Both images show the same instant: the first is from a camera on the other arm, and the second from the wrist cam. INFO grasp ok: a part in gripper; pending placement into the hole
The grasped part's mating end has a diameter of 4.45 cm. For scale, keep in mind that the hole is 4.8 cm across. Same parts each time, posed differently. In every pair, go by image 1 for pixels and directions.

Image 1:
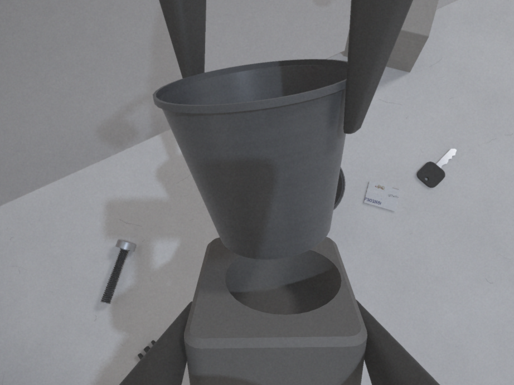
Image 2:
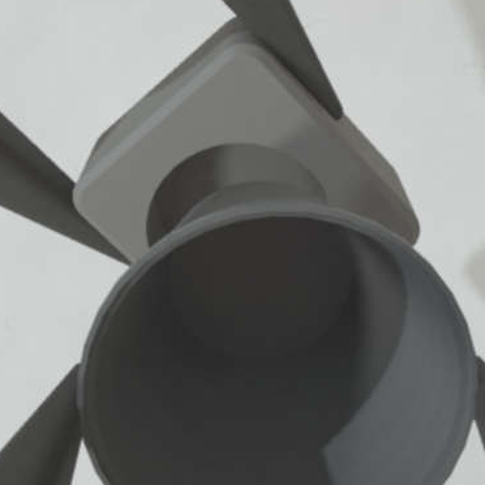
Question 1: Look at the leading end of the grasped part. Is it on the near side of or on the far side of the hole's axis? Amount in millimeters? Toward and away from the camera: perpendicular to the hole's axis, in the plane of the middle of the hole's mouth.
Far side, 3.5 mm
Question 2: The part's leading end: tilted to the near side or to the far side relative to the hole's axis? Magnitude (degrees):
Far side, 4 degrees

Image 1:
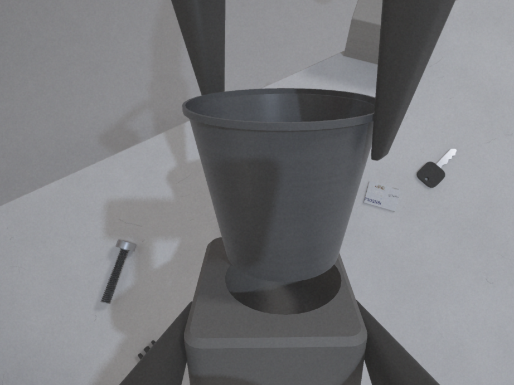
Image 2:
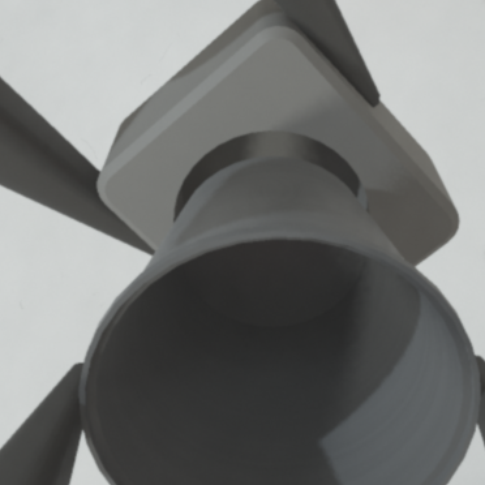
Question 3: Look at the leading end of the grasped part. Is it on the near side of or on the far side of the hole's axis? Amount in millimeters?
Near side, 0.6 mm
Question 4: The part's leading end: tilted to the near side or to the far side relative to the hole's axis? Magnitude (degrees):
0 degrees

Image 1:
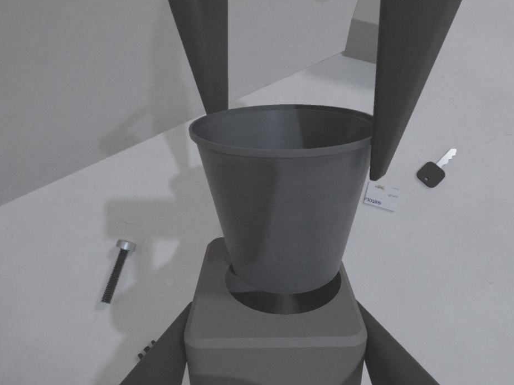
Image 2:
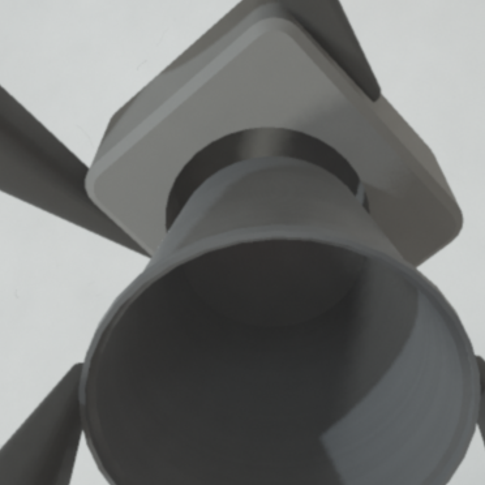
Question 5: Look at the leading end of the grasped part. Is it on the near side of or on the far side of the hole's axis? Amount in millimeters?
Far side, 3.1 mm
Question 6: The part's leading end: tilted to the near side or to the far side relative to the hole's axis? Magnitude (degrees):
Far side, 1 degree

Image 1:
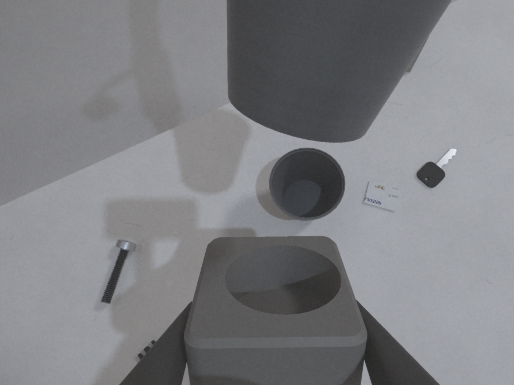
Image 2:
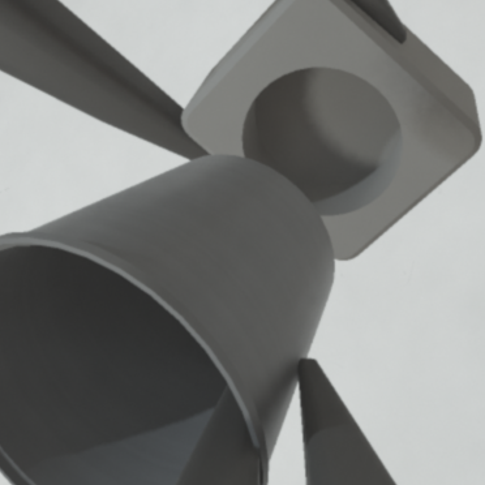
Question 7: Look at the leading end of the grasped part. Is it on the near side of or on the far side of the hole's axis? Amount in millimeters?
Near side, 10.9 mm
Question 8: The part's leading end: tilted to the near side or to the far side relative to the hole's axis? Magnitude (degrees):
Far side, 10 degrees
